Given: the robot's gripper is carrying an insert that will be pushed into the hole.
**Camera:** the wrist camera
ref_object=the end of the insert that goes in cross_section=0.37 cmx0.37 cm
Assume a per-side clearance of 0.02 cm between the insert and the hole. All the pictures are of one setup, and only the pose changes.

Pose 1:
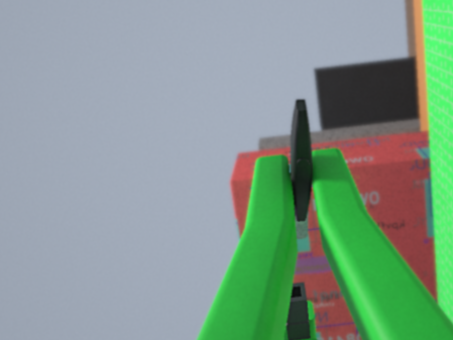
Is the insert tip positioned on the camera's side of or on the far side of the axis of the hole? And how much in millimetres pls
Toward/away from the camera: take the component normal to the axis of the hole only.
camera's side, 1.9 mm

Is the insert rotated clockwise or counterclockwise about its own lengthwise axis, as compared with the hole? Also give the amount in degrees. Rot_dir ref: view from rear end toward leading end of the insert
clockwise, 2°

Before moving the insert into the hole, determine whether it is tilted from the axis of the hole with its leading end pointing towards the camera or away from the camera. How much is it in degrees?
away, 4°
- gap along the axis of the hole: 22.6 mm

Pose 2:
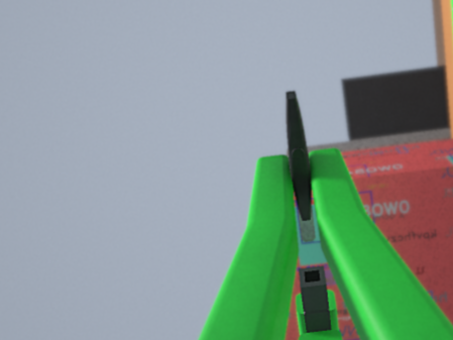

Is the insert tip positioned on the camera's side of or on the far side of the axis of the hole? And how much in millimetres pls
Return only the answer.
far side, 4.9 mm

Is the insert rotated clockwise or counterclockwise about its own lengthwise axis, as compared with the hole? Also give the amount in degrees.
0°

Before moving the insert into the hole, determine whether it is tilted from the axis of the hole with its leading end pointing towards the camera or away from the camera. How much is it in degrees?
towards, 3°
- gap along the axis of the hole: 8.2 mm

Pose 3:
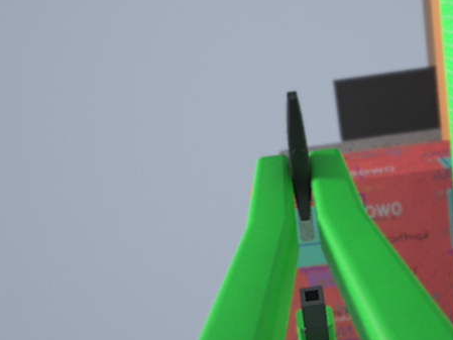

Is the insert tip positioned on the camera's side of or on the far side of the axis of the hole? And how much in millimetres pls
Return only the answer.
camera's side, 2.0 mm

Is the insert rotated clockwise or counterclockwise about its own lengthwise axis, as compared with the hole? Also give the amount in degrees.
clockwise, 1°

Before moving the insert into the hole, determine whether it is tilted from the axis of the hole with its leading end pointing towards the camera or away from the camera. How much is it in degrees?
towards, 3°
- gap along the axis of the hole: 22.2 mm

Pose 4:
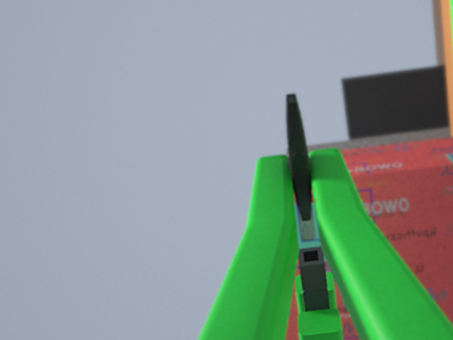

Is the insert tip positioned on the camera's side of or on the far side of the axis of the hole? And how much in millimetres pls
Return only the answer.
0.0 mm

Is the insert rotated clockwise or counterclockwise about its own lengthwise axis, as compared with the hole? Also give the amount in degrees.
0°

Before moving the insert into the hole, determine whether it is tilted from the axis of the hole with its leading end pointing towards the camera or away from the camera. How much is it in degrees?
0°
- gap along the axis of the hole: 6.2 mm

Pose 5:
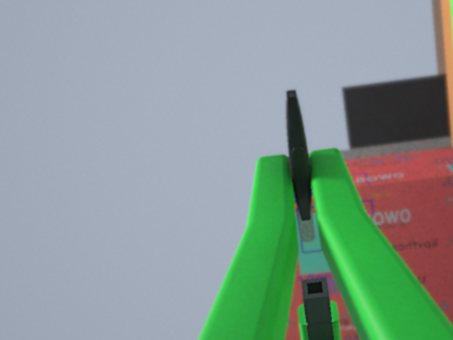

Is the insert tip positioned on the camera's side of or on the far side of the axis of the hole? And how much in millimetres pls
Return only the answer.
far side, 5.2 mm

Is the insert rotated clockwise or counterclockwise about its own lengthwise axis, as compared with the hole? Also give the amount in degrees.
0°

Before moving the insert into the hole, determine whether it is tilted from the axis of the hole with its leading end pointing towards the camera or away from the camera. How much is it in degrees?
towards, 3°
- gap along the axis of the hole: 11.7 mm

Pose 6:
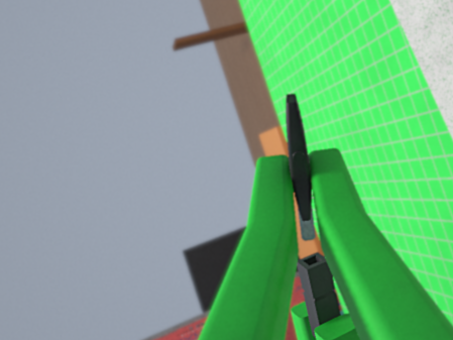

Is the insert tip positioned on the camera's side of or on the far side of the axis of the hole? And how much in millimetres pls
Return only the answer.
camera's side, 2.1 mm

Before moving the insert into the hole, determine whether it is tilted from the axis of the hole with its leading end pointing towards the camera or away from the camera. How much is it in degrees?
away, 16°
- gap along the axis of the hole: 7.5 mm

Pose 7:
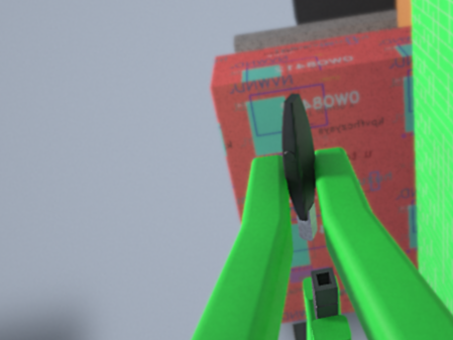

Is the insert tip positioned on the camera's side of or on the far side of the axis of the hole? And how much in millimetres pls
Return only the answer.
camera's side, 1.9 mm

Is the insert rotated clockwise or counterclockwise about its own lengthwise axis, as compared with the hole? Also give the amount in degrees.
clockwise, 30°

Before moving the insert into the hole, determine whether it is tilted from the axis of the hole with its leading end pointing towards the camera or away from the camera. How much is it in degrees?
towards, 14°
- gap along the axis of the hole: 23.5 mm

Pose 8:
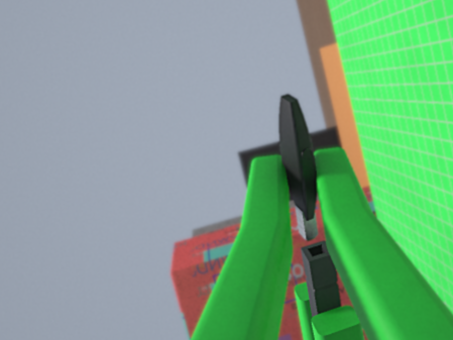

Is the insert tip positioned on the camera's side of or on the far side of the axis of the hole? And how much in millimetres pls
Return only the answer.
far side, 3.5 mm

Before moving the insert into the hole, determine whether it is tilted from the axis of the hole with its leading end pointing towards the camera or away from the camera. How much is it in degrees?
away, 7°
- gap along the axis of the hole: 1.8 mm
